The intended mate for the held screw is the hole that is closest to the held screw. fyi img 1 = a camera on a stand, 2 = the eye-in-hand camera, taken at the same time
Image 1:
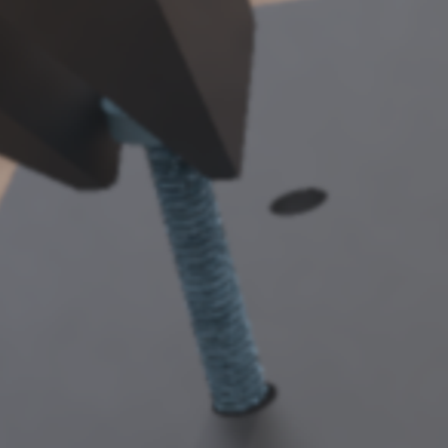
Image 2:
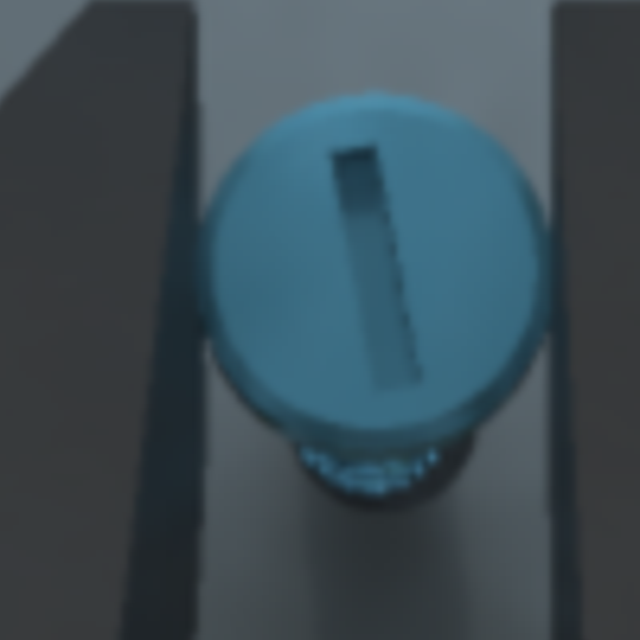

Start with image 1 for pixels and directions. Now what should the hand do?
It's lined up and straight, so push it straight in.
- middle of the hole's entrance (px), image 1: [244, 399]
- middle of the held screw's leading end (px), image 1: [239, 396]
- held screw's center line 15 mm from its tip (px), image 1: [189, 208]
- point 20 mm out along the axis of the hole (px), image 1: [175, 142]
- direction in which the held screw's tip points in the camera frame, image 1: [0.23, 0.91, 0.33]
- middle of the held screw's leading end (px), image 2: [371, 417]
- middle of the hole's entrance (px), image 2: [383, 418]
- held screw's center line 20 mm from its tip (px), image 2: [374, 300]
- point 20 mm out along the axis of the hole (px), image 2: [373, 275]
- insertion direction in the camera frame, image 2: [0.00, 0.16, 0.99]
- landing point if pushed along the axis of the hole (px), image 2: [371, 418]
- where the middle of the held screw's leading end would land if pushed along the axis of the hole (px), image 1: [240, 399]
